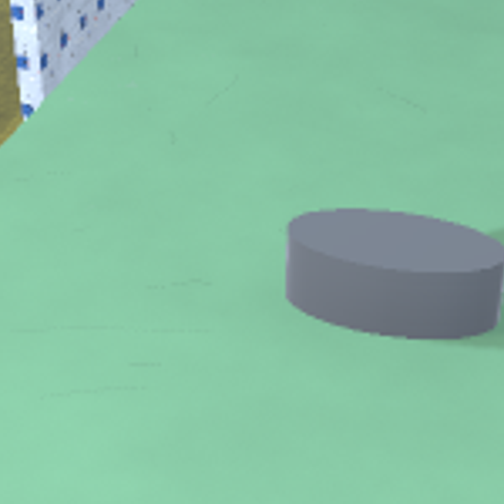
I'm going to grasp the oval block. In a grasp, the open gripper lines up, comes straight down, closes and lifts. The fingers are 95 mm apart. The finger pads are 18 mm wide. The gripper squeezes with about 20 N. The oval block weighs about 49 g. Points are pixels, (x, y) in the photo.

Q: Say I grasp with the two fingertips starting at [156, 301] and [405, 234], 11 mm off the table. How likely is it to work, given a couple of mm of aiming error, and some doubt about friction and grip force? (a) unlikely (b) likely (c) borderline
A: a
